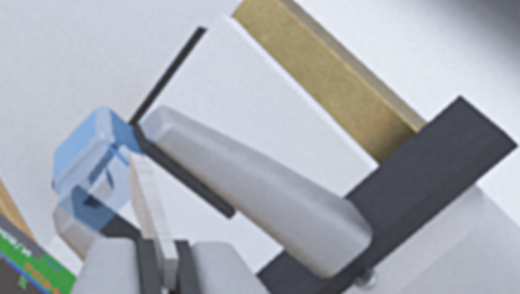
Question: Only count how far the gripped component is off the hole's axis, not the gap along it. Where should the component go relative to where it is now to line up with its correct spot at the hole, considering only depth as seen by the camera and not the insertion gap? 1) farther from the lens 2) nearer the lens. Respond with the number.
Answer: 1
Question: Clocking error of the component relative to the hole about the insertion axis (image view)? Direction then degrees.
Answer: CCW 41 deg
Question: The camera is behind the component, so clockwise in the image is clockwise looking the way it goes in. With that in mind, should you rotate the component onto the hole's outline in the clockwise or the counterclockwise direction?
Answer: Rotate it in the clockwise direction.
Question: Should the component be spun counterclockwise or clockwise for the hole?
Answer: Clockwise
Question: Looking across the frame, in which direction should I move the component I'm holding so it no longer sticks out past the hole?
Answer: To the left.
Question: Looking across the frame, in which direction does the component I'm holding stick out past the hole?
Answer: To the right.
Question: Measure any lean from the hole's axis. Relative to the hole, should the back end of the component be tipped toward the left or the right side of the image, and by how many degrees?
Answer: Toward the left side, 4 degrees
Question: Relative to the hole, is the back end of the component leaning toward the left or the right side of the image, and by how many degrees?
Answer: Toward the right side, 4 degrees
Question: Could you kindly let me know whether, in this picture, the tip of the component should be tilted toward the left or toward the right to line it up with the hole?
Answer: The tip should be tilted toward the right.
